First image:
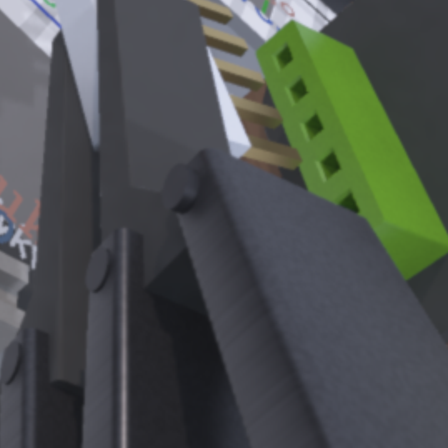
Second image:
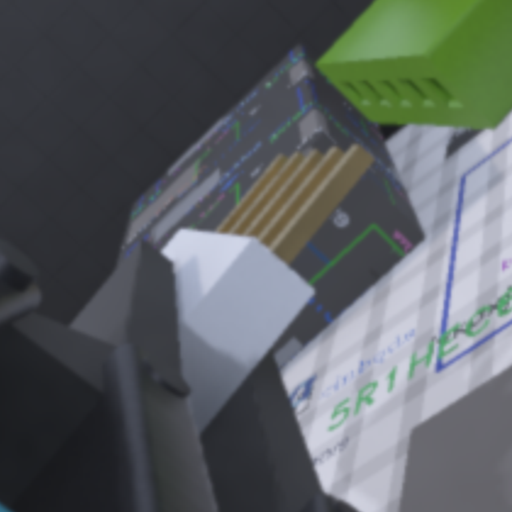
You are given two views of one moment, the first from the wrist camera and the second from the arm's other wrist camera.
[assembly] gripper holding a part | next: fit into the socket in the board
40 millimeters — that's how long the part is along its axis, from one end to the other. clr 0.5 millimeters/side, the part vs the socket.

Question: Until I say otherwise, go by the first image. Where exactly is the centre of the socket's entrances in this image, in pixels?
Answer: (311, 125)

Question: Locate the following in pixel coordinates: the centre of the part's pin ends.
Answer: (258, 82)

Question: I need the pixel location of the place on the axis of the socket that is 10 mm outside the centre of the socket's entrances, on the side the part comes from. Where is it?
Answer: (271, 108)

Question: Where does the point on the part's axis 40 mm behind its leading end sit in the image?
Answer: (80, 24)

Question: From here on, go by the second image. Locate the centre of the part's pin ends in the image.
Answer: (321, 156)

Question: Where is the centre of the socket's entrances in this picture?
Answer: (394, 93)

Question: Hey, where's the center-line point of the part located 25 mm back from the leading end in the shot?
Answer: (193, 312)

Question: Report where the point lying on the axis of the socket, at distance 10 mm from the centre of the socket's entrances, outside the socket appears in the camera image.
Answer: (337, 153)

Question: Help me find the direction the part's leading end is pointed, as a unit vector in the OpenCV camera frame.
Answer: [0.64, -0.76, 0.14]

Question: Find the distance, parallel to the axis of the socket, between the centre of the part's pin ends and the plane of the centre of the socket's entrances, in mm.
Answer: 10.8 mm

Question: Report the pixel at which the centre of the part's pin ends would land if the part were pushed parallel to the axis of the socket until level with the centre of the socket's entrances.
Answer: (380, 93)

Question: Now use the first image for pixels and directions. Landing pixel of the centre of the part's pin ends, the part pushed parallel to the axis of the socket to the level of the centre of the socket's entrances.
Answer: (300, 101)

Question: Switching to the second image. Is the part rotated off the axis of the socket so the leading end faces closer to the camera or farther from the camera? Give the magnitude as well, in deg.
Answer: Farther, 4°

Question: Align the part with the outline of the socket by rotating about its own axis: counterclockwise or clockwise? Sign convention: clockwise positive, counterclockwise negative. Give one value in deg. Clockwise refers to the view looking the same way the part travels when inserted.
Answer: 2

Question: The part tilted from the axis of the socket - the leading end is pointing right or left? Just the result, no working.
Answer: Left

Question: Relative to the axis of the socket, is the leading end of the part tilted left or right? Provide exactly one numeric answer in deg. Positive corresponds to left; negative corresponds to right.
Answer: 3

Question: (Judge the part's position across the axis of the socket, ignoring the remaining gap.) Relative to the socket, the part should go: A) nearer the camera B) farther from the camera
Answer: A

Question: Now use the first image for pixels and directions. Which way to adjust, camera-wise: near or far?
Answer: Near.

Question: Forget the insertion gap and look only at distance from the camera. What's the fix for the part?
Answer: Move it toward the camera.
